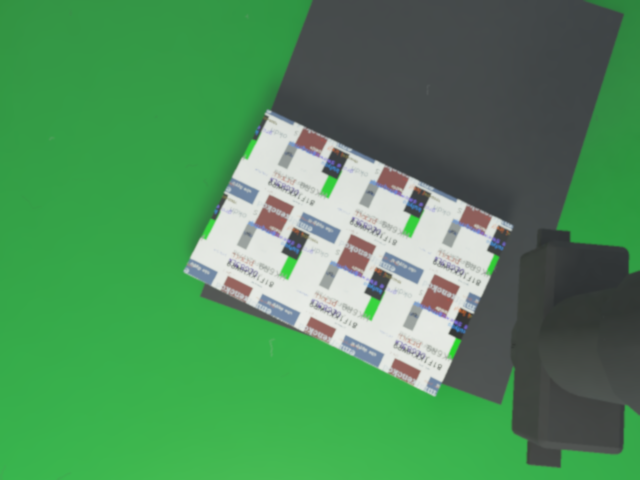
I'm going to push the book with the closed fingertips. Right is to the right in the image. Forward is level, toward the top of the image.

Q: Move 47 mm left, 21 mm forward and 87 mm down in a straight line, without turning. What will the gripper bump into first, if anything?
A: The book
